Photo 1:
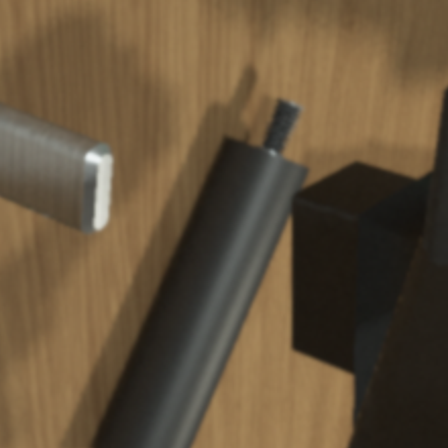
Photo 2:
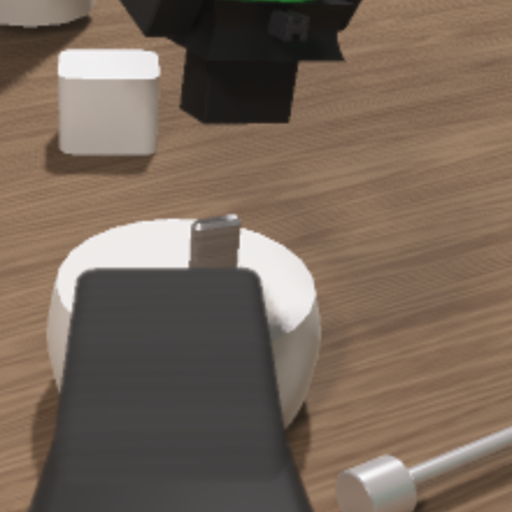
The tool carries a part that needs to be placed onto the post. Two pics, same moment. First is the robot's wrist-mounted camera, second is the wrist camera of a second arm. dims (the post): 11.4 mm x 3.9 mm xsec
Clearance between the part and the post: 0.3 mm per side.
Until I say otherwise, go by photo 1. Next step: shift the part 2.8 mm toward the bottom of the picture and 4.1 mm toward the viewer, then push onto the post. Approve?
Not yet. Tilt the part's back end 10 degrees away from the viewer, pivoting on its leading end. Turn it 3 degrees clockwise, as seen from its back end. Then make that move, and guide it straight on.
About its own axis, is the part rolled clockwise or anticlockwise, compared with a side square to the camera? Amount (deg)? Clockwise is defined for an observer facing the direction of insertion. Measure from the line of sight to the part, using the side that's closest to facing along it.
35 degrees anticlockwise
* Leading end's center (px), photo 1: (323, 253)
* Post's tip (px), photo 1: (103, 192)
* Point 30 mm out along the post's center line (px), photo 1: (334, 287)
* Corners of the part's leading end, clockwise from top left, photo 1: (289, 193), (357, 157), (353, 305), (289, 353)
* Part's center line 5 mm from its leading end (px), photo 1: (361, 266)
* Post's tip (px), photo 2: (216, 219)
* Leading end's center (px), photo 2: (234, 115)
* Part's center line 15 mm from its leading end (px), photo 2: (244, 39)
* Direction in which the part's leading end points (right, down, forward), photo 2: [-0.10, 0.90, 0.42]
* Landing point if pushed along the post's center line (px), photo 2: (225, 230)
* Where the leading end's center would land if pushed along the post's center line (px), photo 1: (134, 177)
